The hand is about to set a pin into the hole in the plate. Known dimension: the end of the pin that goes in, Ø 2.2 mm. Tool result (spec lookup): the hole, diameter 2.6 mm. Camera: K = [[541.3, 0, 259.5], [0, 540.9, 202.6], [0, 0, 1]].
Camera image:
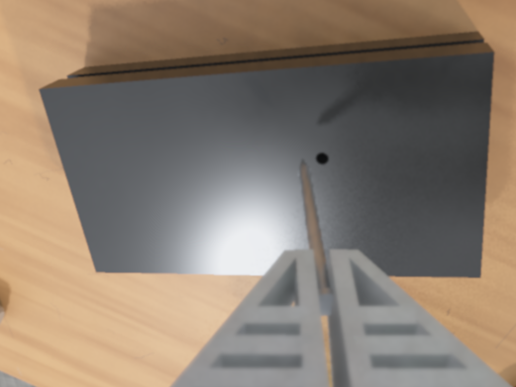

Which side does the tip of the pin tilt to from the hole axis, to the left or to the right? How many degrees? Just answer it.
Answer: 17° left
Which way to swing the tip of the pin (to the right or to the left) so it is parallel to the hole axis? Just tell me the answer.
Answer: Right
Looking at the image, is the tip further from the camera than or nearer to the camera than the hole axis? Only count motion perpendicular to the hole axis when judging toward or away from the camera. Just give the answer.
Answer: Nearer
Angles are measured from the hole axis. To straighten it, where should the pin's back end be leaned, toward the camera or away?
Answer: It should be leaned toward the camera.
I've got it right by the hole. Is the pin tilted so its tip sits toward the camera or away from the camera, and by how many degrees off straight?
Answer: Tip toward the camera, 11°
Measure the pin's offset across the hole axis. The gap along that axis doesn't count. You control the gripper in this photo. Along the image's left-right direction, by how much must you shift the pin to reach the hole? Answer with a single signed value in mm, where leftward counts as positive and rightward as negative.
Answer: -3.4 mm
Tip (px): (302, 159)
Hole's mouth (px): (322, 158)
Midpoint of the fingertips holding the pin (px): (319, 271)
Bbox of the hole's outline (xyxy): [315, 152, 328, 164]
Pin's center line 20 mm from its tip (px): (314, 238)
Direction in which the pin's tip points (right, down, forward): [-0.04, -0.67, 0.74]
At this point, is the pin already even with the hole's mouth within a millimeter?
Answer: No
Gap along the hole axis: 6.5 mm
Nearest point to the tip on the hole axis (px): (318, 172)
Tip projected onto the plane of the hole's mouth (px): (307, 146)
